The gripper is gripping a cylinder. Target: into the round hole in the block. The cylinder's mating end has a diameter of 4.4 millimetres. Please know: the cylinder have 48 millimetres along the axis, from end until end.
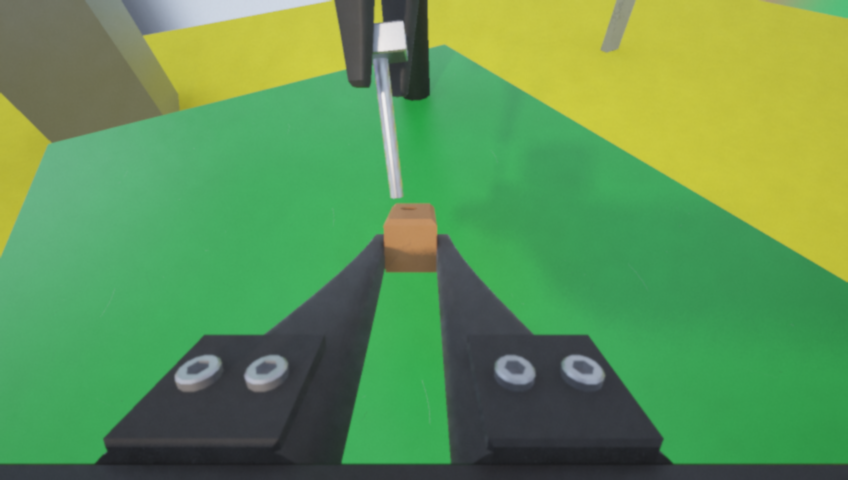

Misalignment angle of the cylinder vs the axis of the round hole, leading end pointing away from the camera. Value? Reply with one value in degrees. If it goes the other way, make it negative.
1.1
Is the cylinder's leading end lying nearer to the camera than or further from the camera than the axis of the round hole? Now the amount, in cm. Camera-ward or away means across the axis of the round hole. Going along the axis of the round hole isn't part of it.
Further, 0.2 cm
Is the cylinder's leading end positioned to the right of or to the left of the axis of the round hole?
Left
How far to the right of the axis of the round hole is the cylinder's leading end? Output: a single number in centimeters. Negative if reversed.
-0.4
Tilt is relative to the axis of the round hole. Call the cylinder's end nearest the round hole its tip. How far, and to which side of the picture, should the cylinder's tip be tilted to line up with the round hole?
5.6° to the left
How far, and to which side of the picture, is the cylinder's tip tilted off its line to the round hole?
5.6° to the right
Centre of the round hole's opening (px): [408, 208]
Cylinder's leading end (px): [397, 196]
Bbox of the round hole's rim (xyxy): [400, 206, 416, 210]
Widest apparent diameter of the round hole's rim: 16 px
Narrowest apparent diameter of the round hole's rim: 3 px
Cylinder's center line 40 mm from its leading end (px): [380, 63]
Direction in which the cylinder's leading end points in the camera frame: [0.10, 0.94, 0.31]
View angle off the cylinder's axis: 79.6°
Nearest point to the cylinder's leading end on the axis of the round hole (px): [408, 197]
